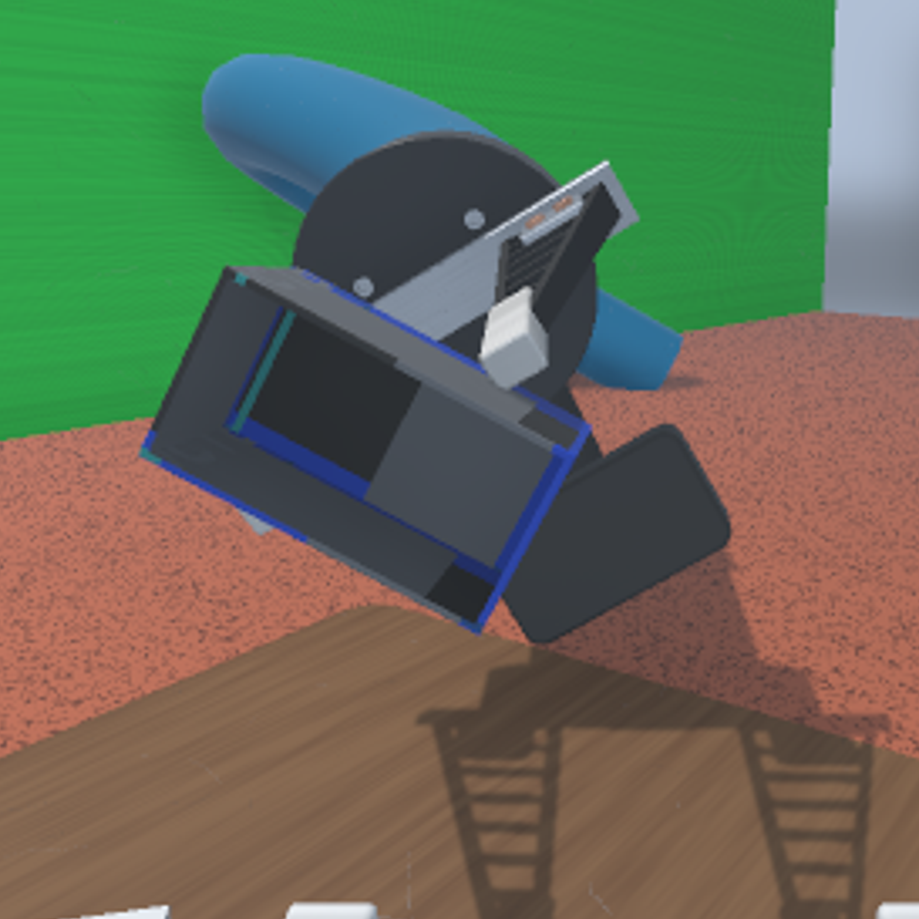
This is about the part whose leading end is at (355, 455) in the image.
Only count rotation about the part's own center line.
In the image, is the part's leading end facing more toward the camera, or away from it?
toward
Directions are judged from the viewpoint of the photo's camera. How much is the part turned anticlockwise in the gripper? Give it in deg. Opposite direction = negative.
31
